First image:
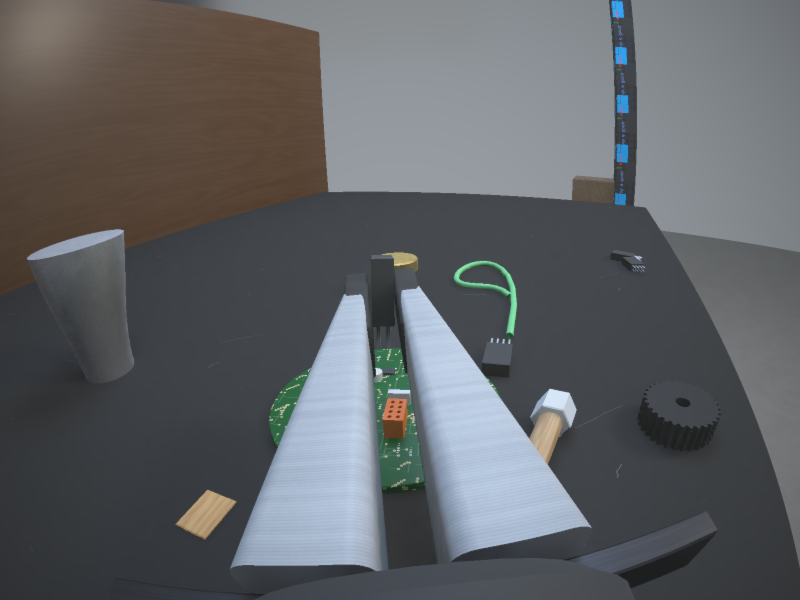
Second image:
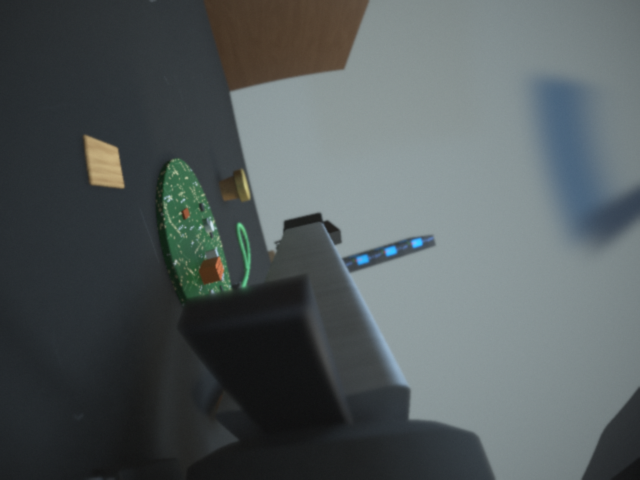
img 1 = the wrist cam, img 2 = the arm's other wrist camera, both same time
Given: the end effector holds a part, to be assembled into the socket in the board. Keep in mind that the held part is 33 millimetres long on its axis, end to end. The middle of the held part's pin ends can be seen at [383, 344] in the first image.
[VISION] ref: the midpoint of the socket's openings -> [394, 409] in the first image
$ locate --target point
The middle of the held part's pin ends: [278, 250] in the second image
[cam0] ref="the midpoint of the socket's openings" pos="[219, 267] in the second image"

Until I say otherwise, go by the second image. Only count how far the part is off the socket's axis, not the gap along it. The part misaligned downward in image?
No
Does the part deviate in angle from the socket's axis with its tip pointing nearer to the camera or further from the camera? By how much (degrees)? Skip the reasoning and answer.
11° nearer
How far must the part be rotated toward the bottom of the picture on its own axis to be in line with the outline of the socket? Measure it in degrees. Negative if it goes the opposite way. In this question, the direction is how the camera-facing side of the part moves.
-11
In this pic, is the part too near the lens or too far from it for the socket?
Too near
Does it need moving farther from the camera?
Yes.
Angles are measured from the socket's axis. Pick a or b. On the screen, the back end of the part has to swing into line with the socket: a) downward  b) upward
a
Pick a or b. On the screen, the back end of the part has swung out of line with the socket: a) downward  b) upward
b
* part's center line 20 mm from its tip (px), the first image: [382, 291]
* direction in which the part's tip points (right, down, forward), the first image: [0.01, 0.98, 0.17]
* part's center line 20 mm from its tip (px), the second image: [313, 238]
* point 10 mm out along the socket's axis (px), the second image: [237, 262]
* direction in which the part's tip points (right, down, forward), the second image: [-0.90, 0.31, -0.31]
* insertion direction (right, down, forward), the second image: [-0.96, 0.26, -0.13]
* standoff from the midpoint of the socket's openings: 33.1 mm
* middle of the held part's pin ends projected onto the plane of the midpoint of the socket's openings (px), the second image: [217, 267]
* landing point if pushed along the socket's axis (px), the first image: [388, 414]
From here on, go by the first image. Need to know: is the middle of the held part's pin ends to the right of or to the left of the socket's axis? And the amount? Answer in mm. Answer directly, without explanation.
2.9 mm left
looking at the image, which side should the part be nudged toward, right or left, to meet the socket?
right
